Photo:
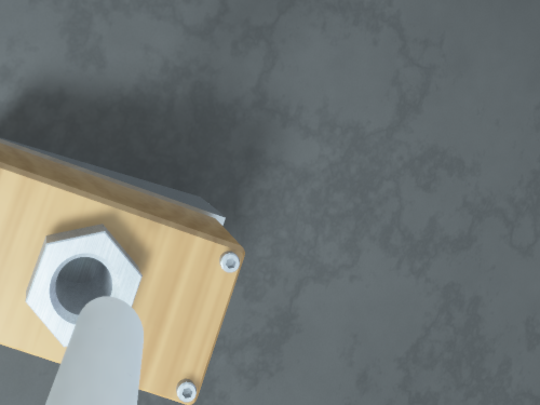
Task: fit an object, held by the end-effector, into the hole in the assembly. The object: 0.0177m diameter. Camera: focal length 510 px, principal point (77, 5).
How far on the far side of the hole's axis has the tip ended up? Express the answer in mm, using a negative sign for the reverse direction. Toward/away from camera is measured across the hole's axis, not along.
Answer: -1.6
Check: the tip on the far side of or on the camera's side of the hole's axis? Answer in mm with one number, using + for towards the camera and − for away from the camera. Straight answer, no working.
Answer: 1.6
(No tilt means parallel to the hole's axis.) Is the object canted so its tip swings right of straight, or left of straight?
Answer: Right
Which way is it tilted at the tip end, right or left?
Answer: right
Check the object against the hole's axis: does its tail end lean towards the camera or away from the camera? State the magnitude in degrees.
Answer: Towards, 7.8°
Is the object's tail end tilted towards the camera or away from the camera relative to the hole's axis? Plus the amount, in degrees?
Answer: Towards, 7.8°
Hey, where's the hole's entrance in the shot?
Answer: (84, 289)
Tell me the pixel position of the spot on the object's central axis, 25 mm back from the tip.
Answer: (95, 392)
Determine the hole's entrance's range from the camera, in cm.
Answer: 18.2 cm
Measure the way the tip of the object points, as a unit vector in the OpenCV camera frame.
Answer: [0.18, 0.12, 0.98]
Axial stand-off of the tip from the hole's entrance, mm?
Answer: 27.0 mm
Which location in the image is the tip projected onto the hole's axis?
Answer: (94, 343)
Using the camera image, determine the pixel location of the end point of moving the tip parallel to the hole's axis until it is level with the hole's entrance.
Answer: (97, 280)
